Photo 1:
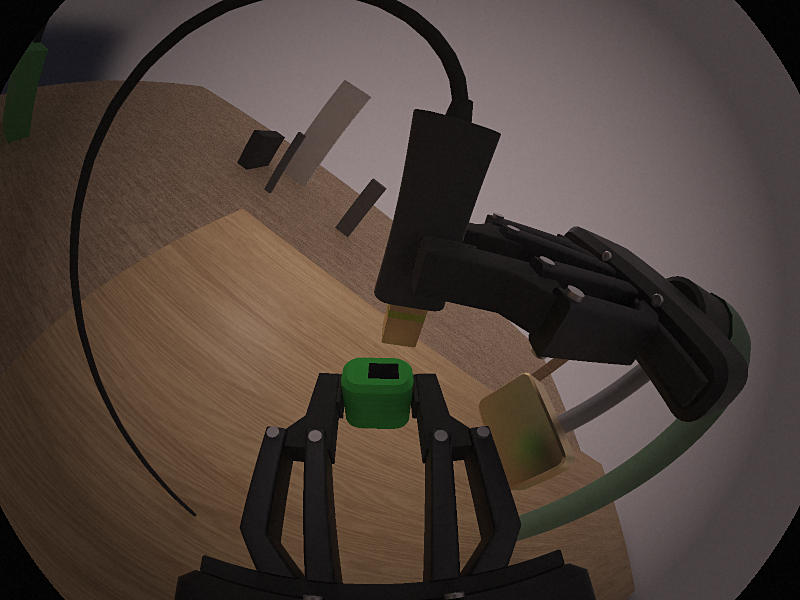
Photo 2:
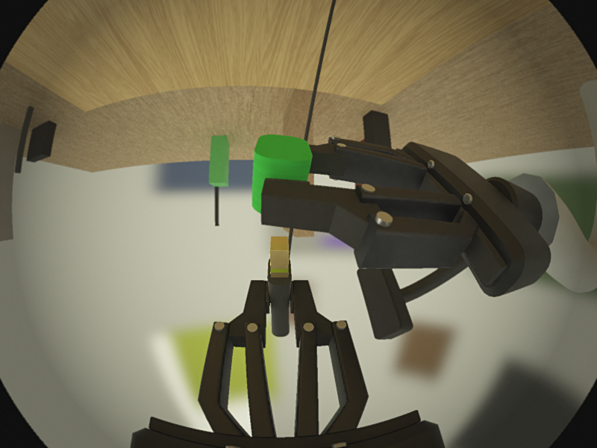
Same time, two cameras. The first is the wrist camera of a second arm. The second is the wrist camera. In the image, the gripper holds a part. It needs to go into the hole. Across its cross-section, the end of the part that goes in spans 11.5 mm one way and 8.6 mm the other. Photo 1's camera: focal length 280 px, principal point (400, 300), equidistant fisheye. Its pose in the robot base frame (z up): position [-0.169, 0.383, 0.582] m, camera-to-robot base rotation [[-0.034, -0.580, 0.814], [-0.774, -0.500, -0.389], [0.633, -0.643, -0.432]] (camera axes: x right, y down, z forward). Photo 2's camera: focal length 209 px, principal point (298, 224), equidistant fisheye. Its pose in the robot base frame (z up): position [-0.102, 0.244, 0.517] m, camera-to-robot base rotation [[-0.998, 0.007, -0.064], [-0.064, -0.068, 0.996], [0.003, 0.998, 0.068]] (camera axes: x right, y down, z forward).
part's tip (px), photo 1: (398, 337)
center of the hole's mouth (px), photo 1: (383, 370)
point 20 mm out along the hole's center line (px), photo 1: (384, 328)
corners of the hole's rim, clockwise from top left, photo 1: (369, 363), (398, 363), (399, 379), (367, 378)
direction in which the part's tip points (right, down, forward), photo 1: [-0.21, 0.81, 0.54]
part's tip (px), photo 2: (279, 242)
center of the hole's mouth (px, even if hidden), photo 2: (276, 203)
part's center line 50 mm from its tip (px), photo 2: (280, 307)
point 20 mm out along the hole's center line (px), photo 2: (272, 237)
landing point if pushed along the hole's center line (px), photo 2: (283, 210)
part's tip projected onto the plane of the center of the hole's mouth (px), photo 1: (396, 376)
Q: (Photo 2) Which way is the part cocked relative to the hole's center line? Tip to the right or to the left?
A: left
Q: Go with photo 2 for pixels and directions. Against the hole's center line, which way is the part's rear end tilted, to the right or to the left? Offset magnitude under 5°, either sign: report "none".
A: right
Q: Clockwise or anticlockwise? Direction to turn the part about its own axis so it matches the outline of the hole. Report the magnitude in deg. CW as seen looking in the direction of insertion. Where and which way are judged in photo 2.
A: 0°
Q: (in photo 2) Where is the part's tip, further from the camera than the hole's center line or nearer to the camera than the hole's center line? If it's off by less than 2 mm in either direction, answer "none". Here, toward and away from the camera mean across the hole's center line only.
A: nearer
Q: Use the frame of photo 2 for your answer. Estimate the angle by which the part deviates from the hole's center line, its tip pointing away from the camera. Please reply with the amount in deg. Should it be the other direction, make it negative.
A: +9
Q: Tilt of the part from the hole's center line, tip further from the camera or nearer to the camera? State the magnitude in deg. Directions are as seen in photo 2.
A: further, 9°
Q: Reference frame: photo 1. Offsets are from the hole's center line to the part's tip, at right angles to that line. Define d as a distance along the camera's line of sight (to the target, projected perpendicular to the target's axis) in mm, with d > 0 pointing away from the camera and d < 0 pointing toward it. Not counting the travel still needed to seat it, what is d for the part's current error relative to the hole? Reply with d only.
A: -2.9
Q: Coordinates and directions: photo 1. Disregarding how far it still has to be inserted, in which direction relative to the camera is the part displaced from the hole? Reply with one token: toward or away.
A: toward
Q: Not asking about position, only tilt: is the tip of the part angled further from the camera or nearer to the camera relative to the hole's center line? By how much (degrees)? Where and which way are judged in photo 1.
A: further, 5°
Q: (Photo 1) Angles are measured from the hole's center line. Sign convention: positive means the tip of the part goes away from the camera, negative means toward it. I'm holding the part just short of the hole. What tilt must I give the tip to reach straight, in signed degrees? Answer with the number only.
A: -5
